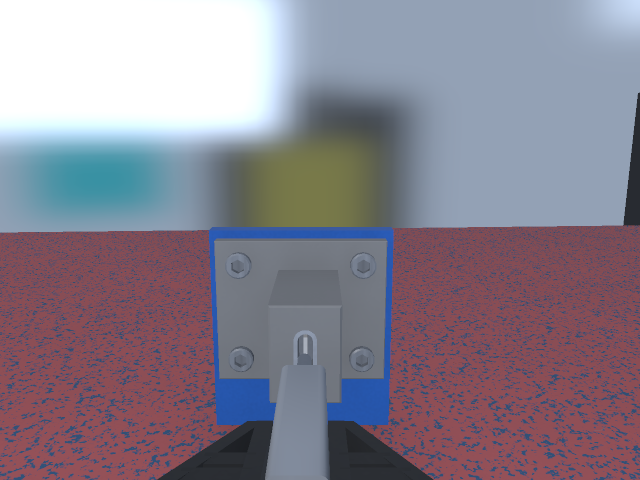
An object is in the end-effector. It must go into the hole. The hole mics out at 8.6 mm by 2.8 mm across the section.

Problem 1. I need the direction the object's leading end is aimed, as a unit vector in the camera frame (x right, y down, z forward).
[-0.01, -0.18, 0.98]

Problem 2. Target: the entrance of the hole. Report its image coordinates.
[305, 356]

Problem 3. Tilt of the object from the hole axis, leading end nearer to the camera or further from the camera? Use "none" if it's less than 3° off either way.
none

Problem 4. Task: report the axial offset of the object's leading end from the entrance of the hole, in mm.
3.6 mm

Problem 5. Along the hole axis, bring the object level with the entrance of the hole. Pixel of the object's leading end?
[305, 366]

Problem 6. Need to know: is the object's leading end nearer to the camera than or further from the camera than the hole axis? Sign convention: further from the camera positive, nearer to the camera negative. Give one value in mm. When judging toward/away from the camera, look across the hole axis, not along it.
2.1

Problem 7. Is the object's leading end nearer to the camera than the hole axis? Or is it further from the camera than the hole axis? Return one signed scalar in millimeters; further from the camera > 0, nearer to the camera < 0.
2.1

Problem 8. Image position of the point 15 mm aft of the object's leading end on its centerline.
[302, 416]

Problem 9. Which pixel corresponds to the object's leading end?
[304, 374]

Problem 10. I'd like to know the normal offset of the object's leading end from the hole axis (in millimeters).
2.1 mm
